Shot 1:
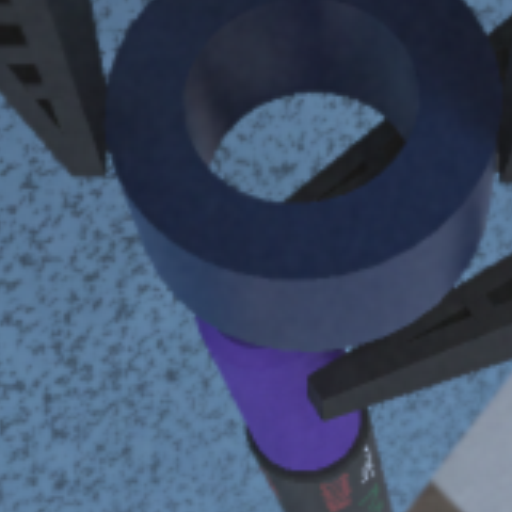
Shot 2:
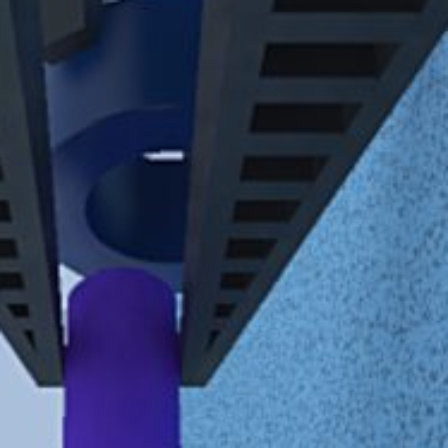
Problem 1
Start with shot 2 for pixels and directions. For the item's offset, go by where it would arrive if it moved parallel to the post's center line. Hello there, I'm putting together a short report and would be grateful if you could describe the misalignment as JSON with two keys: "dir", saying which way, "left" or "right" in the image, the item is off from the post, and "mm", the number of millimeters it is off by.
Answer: {"dir": "right", "mm": 7.3}
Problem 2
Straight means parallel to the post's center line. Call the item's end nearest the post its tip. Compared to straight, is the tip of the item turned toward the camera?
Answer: No
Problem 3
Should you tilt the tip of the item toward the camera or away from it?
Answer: toward
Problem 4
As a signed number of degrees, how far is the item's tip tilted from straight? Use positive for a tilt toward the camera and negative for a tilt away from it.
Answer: -3°
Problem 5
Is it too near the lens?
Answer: Yes
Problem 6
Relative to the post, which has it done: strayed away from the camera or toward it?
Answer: toward
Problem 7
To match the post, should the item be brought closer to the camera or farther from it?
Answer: Farther
